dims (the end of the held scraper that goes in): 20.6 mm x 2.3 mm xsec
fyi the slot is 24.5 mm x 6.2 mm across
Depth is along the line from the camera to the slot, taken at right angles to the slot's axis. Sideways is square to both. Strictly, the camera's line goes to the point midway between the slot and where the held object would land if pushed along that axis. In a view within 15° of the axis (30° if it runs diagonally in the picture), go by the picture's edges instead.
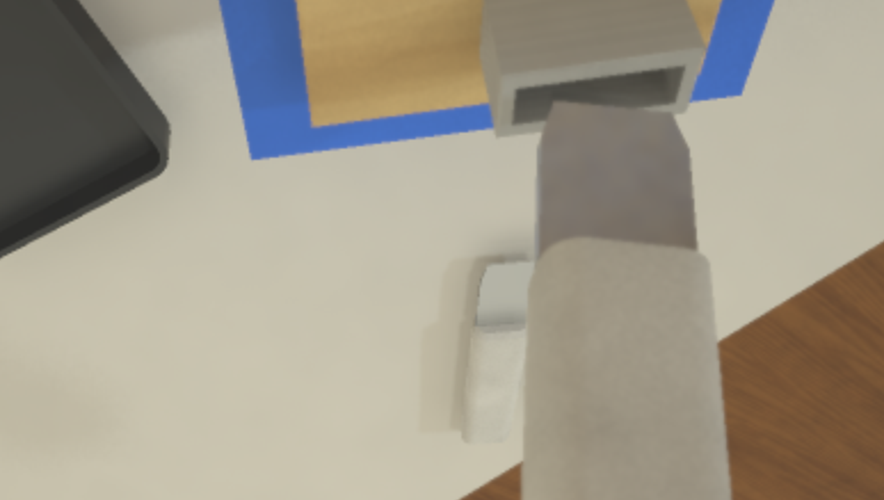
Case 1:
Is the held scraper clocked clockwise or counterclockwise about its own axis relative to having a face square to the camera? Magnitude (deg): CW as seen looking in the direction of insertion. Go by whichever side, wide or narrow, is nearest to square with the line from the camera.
20 degrees clockwise
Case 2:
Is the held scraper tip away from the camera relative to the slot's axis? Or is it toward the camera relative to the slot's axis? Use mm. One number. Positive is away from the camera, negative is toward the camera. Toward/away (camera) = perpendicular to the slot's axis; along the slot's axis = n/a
-2
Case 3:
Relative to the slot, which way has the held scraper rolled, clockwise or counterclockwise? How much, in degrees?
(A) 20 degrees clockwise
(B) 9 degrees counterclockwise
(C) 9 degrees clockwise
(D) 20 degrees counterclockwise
C
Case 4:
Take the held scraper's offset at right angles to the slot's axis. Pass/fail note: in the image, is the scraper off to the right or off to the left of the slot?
Off to the right
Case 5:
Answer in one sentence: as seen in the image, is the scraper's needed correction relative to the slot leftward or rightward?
Its needed correction is leftward.
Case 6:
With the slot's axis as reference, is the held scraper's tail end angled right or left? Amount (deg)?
9 degrees left
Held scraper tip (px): (611,110)
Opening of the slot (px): (596,96)
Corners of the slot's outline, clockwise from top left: (515,88), (686,65), (675,103), (511,125)
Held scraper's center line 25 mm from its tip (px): (614,238)
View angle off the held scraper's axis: 39 degrees
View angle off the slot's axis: 38 degrees
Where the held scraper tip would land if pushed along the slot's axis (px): (602,82)
